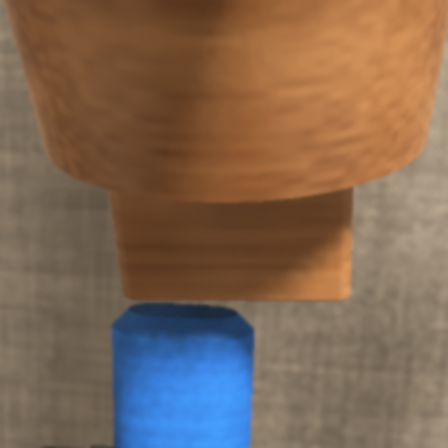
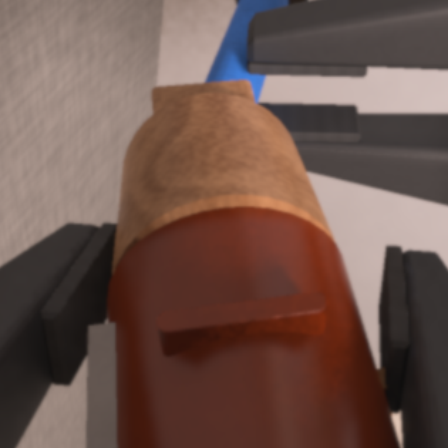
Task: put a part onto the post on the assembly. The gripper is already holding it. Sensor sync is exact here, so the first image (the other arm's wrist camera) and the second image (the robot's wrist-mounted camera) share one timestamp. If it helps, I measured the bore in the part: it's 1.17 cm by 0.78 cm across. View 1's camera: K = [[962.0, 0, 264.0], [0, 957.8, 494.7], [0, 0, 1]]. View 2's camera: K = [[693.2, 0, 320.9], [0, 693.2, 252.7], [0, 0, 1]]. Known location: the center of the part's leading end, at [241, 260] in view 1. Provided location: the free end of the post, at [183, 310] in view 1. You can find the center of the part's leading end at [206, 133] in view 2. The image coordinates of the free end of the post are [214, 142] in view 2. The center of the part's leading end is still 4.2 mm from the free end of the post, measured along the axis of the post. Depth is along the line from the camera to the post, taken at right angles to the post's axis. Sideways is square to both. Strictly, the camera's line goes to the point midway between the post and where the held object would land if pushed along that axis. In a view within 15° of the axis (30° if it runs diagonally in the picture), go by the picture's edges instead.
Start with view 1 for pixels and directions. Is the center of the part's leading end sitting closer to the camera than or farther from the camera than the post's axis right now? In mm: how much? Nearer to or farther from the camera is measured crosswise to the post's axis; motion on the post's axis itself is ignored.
closer, 0.5 mm
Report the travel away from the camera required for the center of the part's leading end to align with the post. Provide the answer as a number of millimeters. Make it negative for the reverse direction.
+0.5
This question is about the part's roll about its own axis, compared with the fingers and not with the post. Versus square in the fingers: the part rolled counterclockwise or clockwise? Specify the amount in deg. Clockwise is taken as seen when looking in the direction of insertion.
clockwise, 0.5 deg
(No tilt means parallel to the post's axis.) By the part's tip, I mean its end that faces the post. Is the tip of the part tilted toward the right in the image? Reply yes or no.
yes
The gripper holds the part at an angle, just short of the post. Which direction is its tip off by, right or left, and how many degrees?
Right, 4.7 degrees
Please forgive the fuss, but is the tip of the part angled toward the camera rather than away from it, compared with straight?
No
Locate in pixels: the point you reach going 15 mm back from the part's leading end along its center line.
[231, 57]
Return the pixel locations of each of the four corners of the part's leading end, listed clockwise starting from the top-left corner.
[146, 223], [348, 223], [350, 303], [121, 302]
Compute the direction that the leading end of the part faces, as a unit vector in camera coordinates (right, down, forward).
[0.02, 0.75, 0.67]
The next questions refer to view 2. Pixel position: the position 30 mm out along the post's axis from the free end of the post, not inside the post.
[158, 296]
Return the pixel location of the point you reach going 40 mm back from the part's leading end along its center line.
[245, 385]
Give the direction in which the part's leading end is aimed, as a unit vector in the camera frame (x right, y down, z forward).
[-0.20, -0.73, 0.65]
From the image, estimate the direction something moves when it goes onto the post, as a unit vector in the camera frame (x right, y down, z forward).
[0.10, -0.70, 0.71]
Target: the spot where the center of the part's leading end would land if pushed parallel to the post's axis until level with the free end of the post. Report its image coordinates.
[212, 116]
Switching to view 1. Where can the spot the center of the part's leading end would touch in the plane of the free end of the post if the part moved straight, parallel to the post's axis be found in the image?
[239, 313]
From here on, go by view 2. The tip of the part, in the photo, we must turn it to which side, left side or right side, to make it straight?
right
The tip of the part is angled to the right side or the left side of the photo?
It is angled to the left side.
